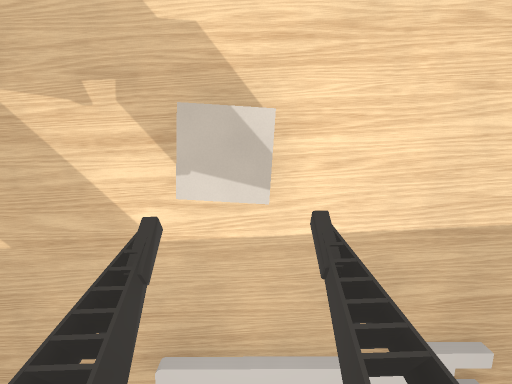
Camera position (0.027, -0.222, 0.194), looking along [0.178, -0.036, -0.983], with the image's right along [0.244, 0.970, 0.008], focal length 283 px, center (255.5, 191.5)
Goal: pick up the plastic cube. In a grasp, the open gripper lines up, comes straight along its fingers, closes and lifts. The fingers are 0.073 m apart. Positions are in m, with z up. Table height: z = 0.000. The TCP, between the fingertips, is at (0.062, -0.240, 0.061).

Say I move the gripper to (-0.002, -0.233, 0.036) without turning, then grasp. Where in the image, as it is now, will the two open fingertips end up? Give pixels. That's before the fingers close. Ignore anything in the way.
(151, 93) and (289, 88)

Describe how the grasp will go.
It's held firmly, and lifts cleanly.
